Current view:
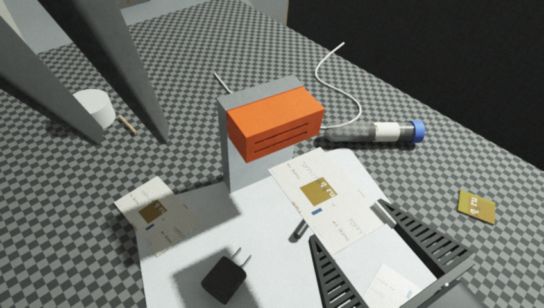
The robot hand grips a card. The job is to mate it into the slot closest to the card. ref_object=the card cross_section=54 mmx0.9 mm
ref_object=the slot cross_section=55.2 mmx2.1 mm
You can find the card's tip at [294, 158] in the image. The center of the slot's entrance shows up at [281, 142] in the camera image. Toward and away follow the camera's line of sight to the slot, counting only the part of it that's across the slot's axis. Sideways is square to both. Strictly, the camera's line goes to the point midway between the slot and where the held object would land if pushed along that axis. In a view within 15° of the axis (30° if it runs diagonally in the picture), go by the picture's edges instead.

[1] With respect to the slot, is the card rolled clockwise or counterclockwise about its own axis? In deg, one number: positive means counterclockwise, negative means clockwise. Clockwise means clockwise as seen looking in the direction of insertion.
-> 0
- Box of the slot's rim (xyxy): [254, 131, 306, 153]
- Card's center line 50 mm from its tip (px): [330, 201]
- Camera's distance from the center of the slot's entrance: 29.2 cm
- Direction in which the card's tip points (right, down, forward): [-0.51, -0.66, 0.55]
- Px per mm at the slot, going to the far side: 0.6
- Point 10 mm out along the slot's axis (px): [287, 149]
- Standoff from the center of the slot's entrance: 21.8 mm
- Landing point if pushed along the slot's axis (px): [281, 141]
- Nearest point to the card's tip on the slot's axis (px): [294, 158]
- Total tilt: 0°
